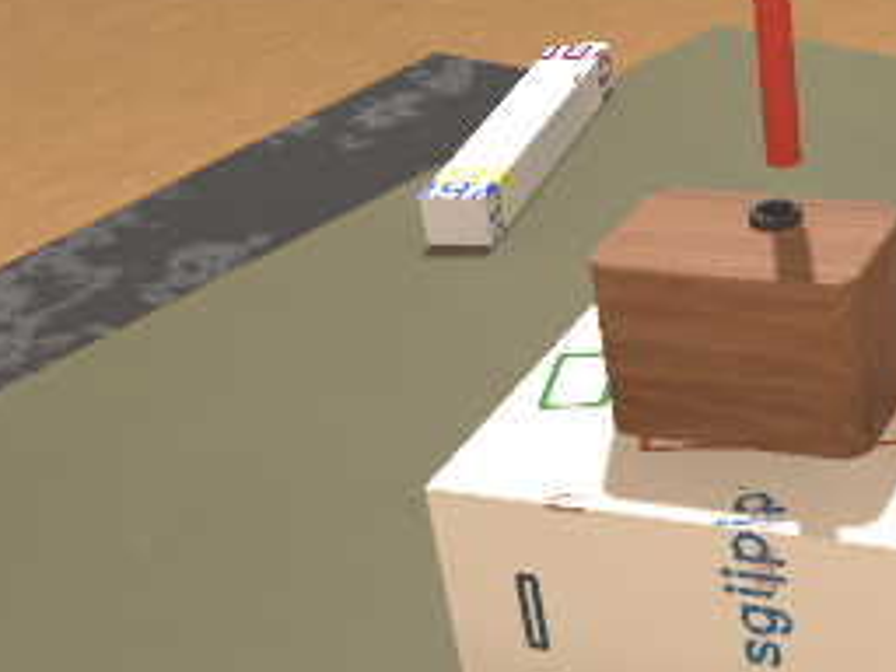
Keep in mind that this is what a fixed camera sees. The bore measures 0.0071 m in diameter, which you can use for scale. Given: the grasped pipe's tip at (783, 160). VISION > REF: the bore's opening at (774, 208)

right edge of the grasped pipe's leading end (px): (801, 158)
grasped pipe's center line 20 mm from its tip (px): (776, 60)
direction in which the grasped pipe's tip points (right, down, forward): [0.06, 0.84, 0.53]
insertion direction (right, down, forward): [0.09, 0.87, 0.49]
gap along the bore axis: 8.9 mm
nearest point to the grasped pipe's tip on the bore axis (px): (770, 165)

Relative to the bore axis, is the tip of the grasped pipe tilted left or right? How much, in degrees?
1° left

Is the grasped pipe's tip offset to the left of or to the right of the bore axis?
right
